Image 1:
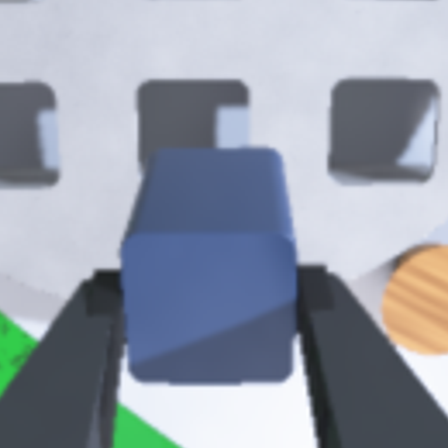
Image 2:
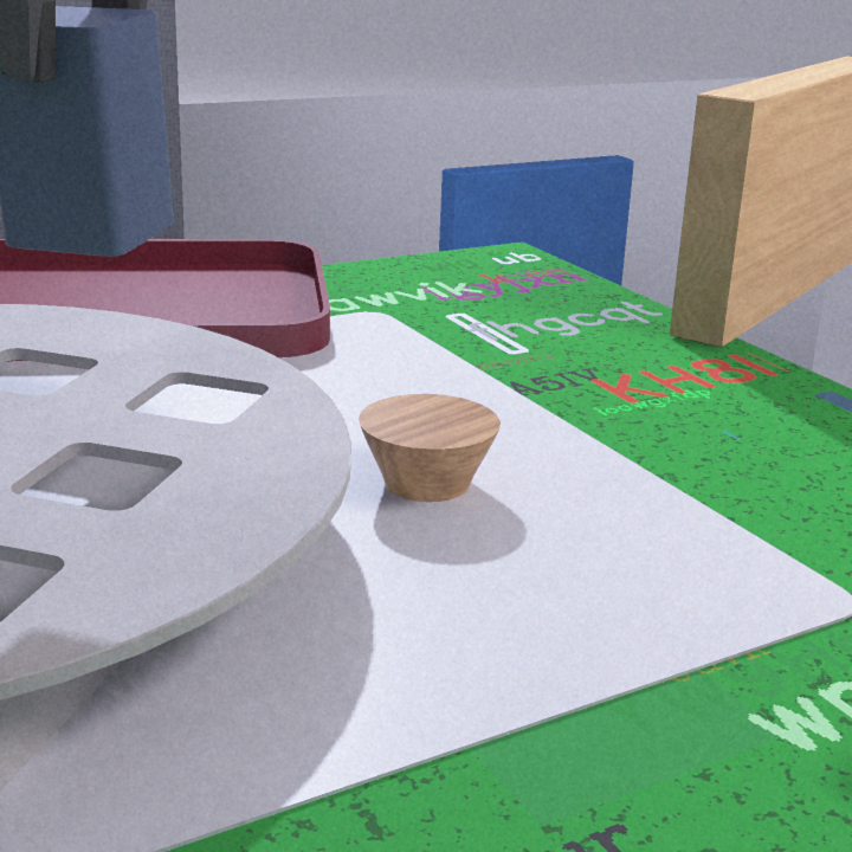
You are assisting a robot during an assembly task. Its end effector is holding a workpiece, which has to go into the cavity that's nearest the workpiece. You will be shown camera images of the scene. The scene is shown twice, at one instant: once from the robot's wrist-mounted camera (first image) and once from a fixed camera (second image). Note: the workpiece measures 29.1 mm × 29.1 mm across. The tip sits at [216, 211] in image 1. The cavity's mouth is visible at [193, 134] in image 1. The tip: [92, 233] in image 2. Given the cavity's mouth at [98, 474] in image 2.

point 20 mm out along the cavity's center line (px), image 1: [192, 157]
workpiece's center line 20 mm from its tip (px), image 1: [213, 247]
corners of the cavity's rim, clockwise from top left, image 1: [134, 79], [250, 78], [249, 186], [138, 187]
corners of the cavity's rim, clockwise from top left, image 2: [2, 491], [74, 439], [189, 458], [125, 513]
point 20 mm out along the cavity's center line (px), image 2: [93, 397]
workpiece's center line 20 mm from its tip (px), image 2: [82, 145]
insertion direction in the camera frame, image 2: [-0.04, 0.92, 0.39]
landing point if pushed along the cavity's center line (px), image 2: [108, 465]
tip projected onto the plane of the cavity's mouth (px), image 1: [212, 132]

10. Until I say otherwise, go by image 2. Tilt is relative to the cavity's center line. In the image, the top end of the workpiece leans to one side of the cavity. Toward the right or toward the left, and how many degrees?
Toward the left, 2°

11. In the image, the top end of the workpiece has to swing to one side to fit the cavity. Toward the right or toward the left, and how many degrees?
Toward the right, 2°

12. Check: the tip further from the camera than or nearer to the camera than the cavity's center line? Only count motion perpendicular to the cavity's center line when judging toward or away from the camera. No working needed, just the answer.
further

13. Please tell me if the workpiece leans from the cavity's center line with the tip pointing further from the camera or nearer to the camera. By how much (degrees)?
further, 1 degree

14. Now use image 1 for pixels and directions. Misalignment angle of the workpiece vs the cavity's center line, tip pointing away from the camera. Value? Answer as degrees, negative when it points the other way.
1

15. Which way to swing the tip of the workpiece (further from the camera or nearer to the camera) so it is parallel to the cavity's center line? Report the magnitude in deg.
nearer, 1 degree
